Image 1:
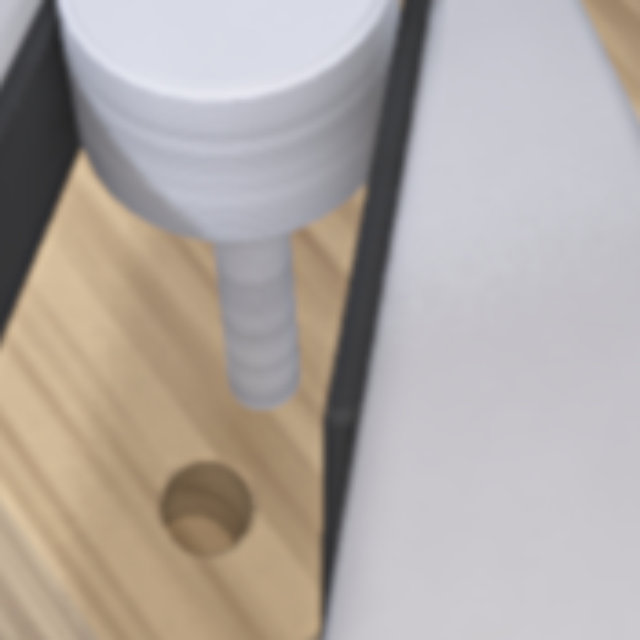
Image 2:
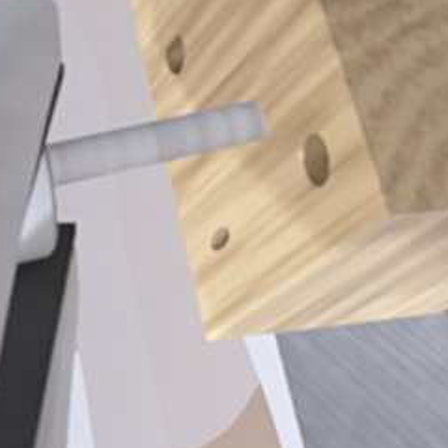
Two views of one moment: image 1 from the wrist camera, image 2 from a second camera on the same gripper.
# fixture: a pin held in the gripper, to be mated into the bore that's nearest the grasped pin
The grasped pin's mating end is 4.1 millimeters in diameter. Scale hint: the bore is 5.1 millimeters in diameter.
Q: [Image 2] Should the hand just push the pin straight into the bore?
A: No. Swing the pin's back end 8.4° toward the top of the picture and 7.5° toward the viewer, pivoting on its tip. Shift the pin 4.2 mm toward the bottom of the picture and 4.5 mm toward the viewer. Then slide it straight in.
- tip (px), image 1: (264, 375)
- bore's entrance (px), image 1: (208, 503)
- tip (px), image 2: (257, 119)
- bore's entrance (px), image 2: (314, 160)
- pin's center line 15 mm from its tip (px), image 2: (120, 150)
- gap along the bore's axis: 3.4 mm
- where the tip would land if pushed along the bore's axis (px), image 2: (286, 118)
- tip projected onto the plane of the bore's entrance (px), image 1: (256, 405)
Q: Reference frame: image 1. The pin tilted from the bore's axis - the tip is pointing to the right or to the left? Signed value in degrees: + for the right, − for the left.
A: 11.1
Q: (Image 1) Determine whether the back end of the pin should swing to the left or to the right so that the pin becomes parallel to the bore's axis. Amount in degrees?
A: 11.1° right
